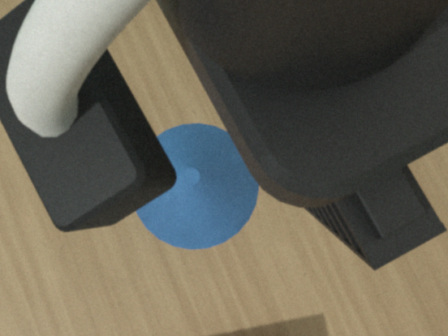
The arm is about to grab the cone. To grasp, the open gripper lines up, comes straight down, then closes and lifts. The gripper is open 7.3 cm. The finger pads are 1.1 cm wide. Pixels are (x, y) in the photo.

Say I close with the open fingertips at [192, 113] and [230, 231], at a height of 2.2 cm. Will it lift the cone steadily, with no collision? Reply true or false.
false
